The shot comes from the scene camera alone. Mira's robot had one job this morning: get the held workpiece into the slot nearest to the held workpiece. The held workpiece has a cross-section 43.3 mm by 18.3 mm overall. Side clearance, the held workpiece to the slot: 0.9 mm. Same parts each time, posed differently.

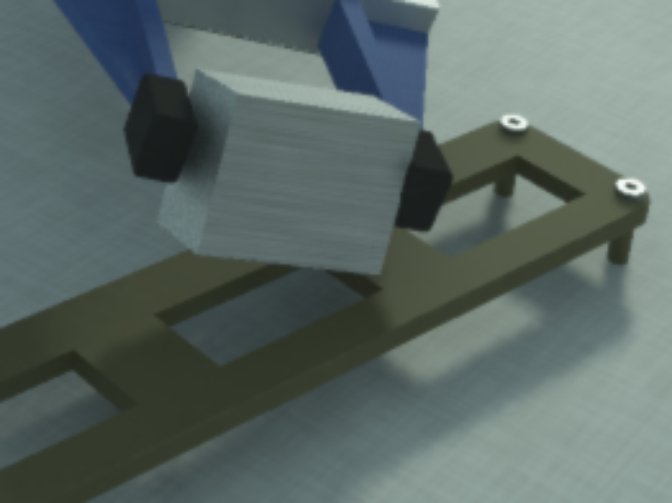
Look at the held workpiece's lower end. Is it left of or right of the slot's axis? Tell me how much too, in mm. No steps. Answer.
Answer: 1.5 mm left

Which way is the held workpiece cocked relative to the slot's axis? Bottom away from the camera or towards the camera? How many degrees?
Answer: 19 degrees towards

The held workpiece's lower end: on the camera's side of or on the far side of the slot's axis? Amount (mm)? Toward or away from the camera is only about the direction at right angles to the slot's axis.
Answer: 3.8 mm to the far side

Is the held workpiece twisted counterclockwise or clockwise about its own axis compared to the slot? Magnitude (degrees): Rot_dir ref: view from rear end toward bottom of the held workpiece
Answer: 17 degrees clockwise

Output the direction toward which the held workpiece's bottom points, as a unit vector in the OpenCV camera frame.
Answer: [-0.24, 0.97, 0.10]

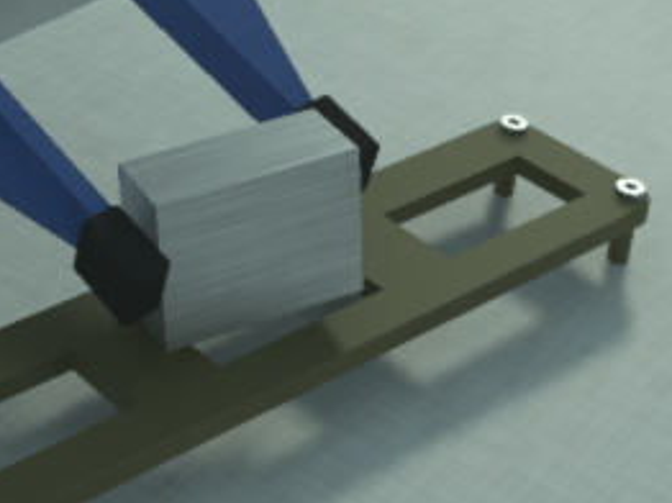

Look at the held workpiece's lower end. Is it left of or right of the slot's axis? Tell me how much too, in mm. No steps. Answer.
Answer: 5.0 mm left

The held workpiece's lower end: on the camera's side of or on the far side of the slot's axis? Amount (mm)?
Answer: 5.1 mm to the camera's side

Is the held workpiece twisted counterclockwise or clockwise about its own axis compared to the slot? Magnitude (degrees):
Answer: 15 degrees clockwise

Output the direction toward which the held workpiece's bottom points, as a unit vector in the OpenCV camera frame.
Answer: [0.08, 0.92, 0.39]

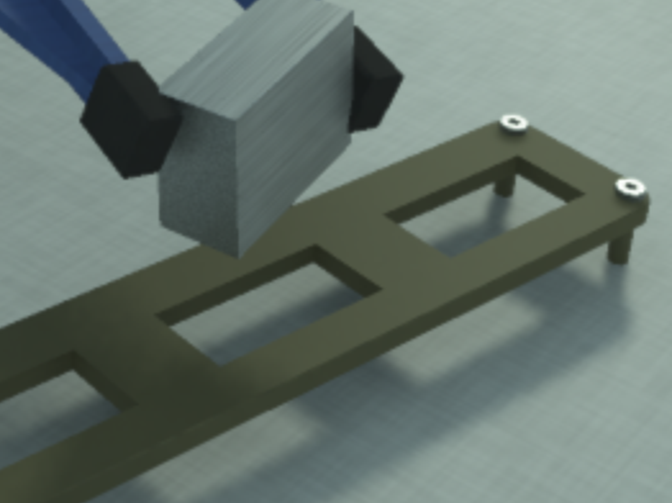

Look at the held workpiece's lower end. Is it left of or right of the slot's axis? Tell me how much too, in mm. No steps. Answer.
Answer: 4.8 mm left

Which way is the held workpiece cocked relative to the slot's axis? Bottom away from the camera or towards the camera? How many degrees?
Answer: 7 degrees away

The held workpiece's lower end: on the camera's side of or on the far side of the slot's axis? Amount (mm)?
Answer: 5.1 mm to the far side

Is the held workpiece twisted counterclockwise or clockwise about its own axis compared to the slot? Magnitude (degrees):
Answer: 16 degrees counterclockwise

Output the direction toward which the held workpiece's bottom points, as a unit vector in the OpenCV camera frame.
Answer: [0.06, 0.87, 0.49]
